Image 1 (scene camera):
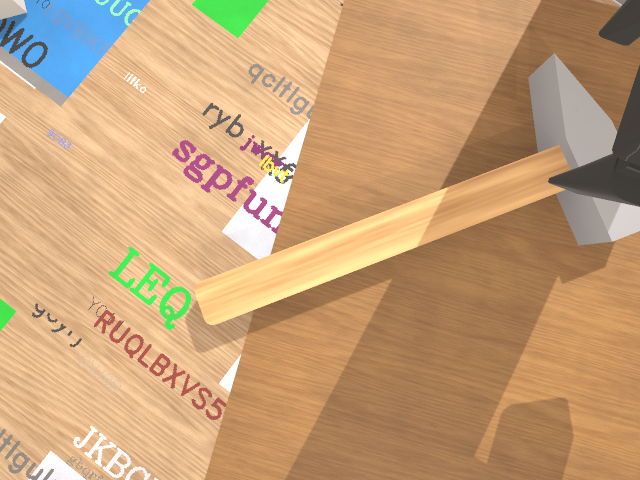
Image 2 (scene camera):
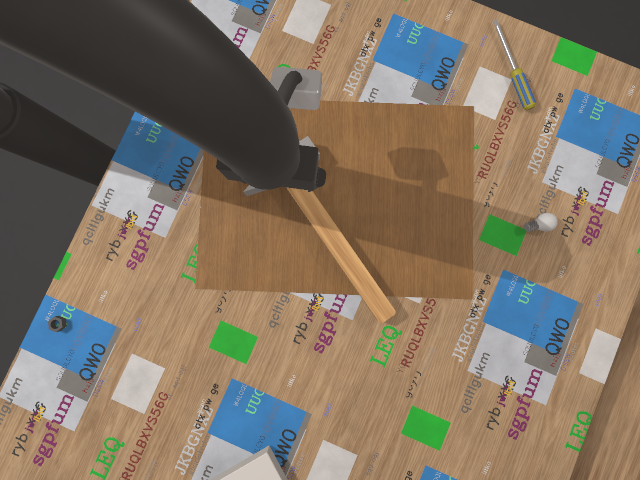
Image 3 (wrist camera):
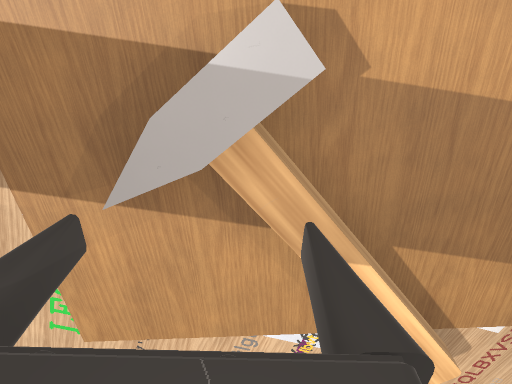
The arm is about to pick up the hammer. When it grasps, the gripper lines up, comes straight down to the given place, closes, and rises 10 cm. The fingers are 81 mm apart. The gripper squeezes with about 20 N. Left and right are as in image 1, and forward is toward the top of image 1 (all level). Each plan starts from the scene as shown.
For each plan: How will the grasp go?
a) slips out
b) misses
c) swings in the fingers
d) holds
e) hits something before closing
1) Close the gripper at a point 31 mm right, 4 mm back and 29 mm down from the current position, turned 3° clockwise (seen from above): b
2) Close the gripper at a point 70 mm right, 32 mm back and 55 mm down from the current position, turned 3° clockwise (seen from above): a
